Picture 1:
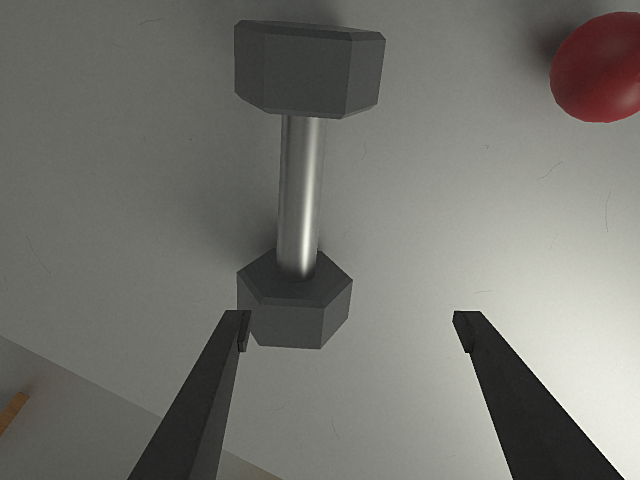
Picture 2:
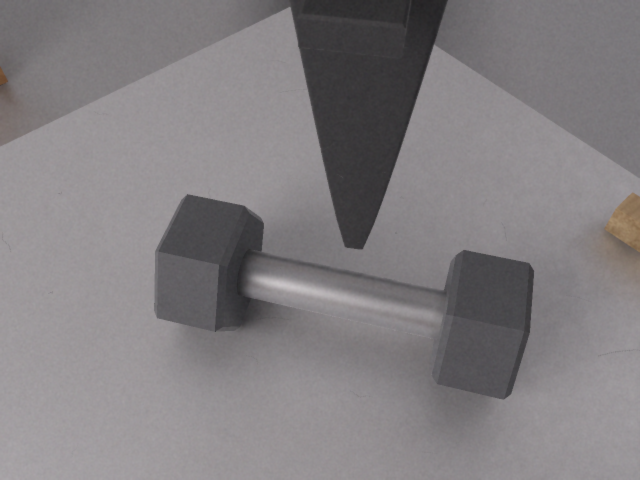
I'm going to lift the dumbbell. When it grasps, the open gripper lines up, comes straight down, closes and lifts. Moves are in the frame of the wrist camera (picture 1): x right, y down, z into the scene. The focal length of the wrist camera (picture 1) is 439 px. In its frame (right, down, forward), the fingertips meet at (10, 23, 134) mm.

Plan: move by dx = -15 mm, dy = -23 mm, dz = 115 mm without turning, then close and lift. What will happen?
It slips out of the fingers as they lift.

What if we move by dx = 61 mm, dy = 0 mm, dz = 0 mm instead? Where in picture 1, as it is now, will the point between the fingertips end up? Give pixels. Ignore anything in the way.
(554, 316)

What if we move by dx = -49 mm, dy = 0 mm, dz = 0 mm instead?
(192, 315)
